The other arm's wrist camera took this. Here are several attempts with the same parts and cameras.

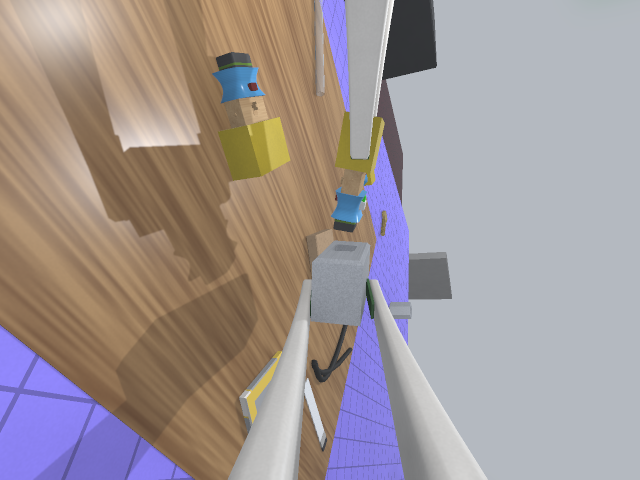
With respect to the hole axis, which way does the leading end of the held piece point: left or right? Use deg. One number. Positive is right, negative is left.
-8

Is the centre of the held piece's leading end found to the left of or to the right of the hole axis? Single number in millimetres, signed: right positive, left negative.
-0.2

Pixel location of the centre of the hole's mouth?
(344, 247)

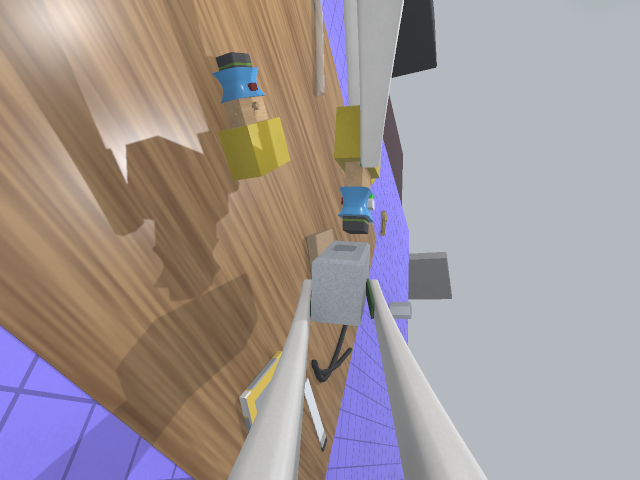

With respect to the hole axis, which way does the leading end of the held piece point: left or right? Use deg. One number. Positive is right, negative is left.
0

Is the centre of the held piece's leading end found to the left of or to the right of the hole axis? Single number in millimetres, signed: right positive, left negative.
4.9

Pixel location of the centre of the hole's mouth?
(344, 247)

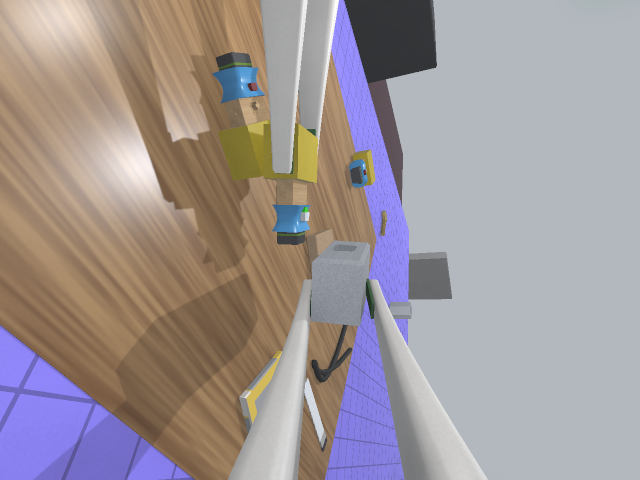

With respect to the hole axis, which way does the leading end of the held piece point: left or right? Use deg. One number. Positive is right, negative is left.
0

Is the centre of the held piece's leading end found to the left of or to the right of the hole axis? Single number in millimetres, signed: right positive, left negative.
-24.9

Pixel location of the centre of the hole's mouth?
(344, 247)

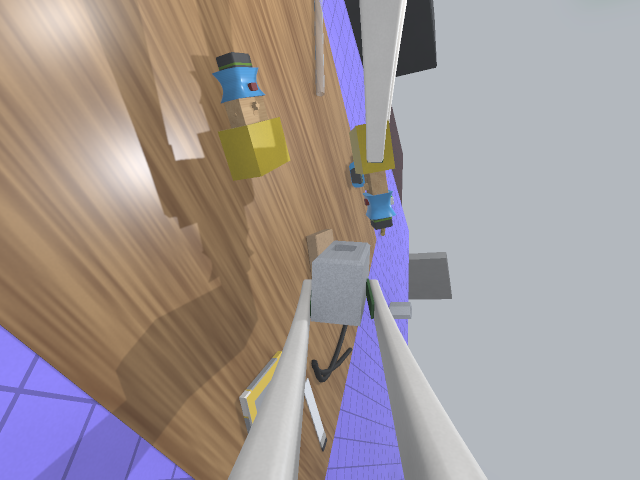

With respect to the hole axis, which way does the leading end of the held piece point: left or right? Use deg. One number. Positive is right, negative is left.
12

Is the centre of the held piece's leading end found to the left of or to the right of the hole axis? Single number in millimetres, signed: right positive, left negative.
17.9

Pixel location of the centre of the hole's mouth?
(344, 247)

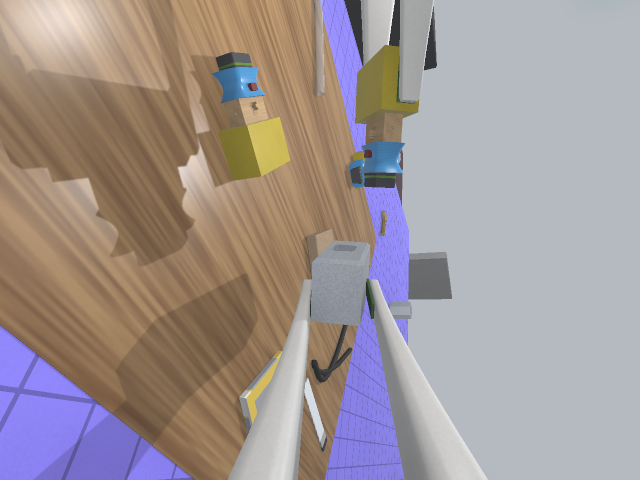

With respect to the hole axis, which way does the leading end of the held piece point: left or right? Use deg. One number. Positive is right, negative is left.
0

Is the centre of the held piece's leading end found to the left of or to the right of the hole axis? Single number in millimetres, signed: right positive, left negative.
14.3

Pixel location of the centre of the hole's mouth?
(344, 247)

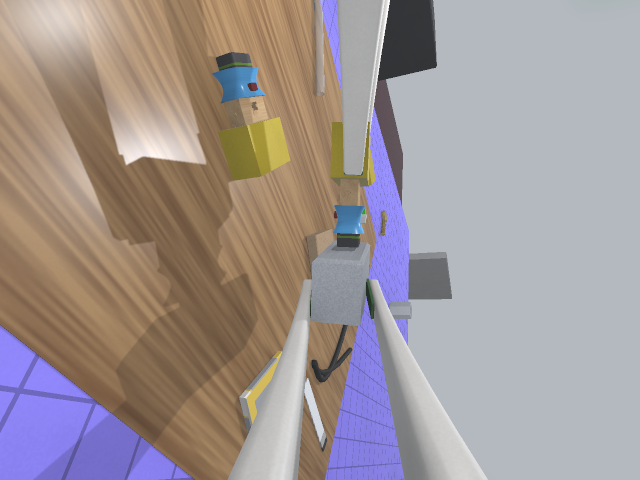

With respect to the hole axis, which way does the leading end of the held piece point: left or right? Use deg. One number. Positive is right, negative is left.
0

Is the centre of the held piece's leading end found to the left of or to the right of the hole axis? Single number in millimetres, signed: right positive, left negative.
1.8

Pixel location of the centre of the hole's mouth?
(344, 247)
